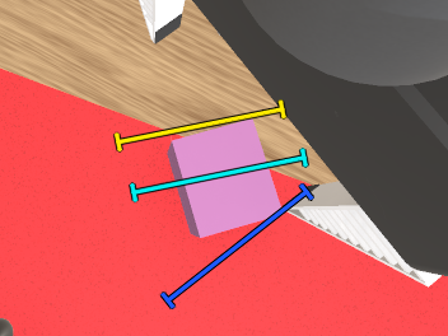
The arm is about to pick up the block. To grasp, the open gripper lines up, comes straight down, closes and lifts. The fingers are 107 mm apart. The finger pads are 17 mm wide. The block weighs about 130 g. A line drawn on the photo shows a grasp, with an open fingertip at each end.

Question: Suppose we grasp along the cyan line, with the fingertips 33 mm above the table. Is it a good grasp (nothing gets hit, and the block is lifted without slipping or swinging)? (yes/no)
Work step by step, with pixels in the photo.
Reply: Open fingertips: [133, 192] and [304, 157]
Way in: clear.
The fingers overlap it by 22 mm from their tips.
Width at the pads: 49 mm
Once gripped, the pads press on it head-on.
Weight: about 130 g
Center of mass: [219, 180], 3 mm horizontally from the middle of where it's gripped
The pads can hold that.
Answer: yes
